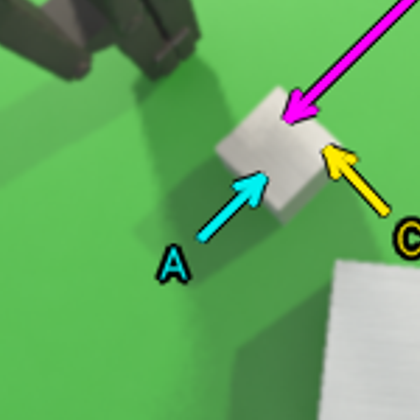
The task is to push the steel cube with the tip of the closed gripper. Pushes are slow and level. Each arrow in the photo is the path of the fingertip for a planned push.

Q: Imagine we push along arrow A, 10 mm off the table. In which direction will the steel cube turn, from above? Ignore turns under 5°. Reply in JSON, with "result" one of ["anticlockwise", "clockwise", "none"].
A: {"result": "none"}
